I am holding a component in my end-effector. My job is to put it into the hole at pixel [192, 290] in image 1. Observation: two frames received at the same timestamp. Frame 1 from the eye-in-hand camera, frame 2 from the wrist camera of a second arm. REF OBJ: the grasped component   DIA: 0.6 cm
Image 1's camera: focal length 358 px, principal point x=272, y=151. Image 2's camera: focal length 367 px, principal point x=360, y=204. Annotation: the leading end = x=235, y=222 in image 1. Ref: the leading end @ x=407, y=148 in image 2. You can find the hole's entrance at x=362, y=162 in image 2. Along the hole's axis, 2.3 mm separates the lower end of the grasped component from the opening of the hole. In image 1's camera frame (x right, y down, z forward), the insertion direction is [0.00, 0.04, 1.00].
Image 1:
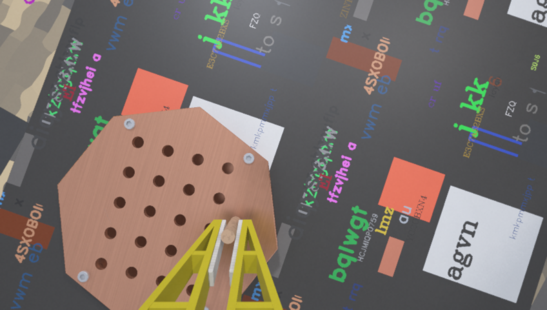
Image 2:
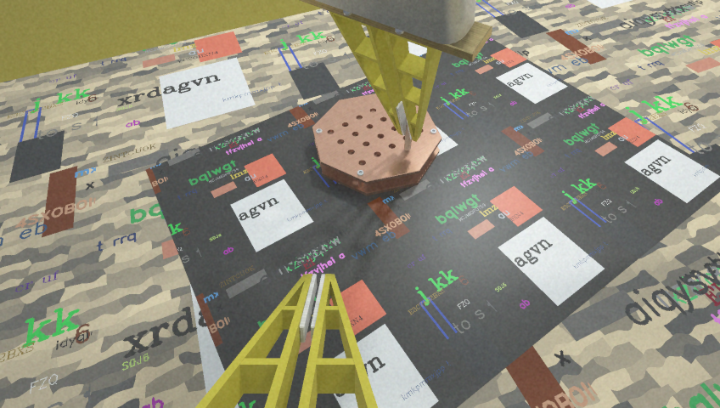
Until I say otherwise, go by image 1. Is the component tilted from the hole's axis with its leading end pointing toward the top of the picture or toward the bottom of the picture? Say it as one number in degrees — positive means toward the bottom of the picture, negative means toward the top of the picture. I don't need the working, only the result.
-1

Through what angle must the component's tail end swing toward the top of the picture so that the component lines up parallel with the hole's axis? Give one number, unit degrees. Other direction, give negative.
1

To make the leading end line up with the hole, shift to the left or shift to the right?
left

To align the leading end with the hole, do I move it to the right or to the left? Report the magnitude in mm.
left, 23 mm

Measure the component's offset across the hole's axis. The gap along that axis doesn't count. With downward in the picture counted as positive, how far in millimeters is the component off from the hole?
-35 mm

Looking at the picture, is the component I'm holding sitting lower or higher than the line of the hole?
higher
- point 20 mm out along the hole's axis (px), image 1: x=182, y=305
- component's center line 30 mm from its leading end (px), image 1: x=229, y=234
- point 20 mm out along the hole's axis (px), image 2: x=361, y=145
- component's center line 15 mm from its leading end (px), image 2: x=408, y=135
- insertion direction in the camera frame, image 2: [0.03, 0.60, 0.80]
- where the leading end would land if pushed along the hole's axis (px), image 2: x=407, y=149
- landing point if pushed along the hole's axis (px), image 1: x=236, y=221
